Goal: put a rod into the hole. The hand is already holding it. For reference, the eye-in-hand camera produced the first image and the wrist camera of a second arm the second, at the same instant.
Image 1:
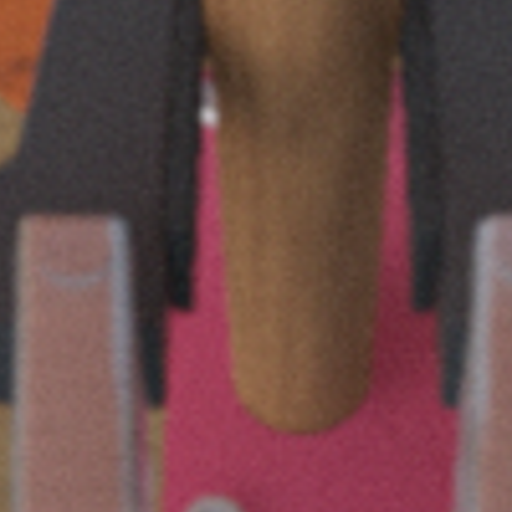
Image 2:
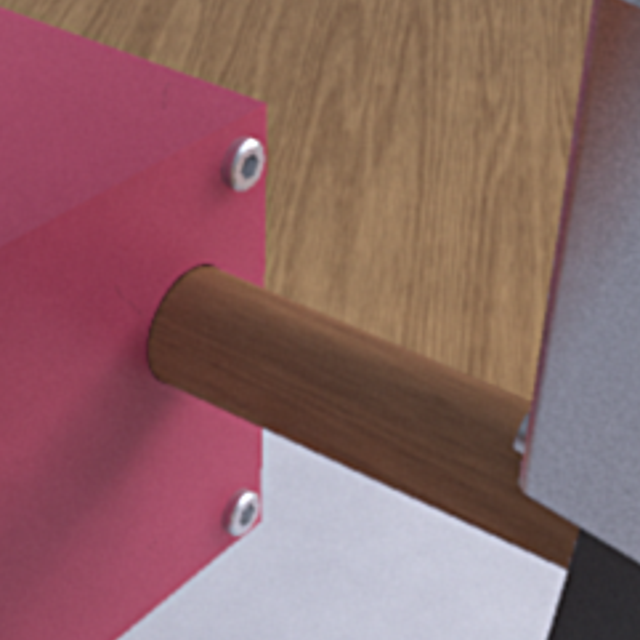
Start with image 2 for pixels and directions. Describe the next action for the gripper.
It's lined up and straight, so guide it straight in.
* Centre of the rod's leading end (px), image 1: [302, 369]
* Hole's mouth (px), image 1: [302, 370]
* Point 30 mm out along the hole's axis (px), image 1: [302, 236]
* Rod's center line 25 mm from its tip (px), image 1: [302, 260]
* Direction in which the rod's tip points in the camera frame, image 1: [0.00, 0.63, 0.78]
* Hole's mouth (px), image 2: [189, 324]
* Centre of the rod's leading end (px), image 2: [190, 325]
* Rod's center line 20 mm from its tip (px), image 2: [327, 386]
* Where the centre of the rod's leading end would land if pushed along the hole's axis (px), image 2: [189, 324]
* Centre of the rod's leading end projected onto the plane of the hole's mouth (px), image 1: [302, 370]
